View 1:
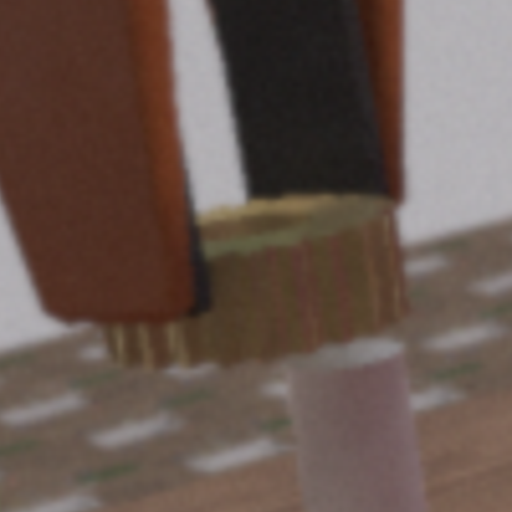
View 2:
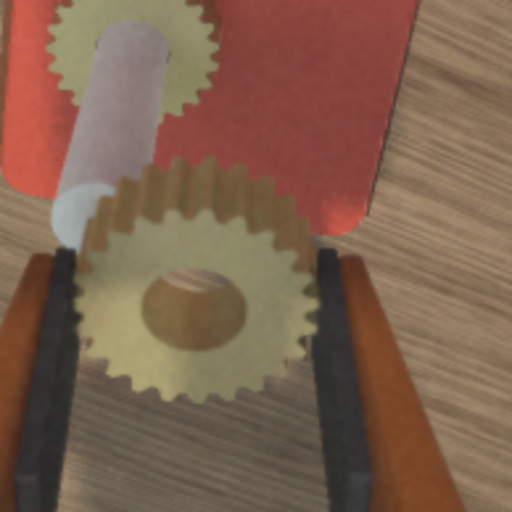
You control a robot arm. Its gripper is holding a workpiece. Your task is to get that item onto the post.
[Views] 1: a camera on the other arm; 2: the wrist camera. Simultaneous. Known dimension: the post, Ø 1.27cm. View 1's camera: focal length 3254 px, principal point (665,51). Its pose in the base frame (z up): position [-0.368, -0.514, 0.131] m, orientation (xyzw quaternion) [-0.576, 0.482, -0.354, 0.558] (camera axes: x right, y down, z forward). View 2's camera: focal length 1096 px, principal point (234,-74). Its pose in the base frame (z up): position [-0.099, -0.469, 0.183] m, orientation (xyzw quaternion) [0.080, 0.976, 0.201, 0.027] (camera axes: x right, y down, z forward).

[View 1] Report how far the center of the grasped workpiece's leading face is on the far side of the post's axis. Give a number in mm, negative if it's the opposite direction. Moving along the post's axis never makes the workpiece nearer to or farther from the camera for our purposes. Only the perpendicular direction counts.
-11.9
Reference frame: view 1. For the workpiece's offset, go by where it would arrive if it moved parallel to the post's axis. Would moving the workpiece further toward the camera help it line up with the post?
No
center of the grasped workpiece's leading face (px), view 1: (259,331)
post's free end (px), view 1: (343,355)
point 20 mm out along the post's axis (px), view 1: (315,168)
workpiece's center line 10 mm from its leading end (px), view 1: (245,234)
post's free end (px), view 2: (96,221)
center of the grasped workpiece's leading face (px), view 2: (198,252)
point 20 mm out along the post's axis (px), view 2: (74,327)
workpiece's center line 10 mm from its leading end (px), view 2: (194,306)
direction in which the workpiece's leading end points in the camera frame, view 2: [0.02, -0.39, 0.92]
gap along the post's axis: 6.2 mm
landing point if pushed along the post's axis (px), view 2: (200,221)
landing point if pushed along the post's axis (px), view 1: (268,391)
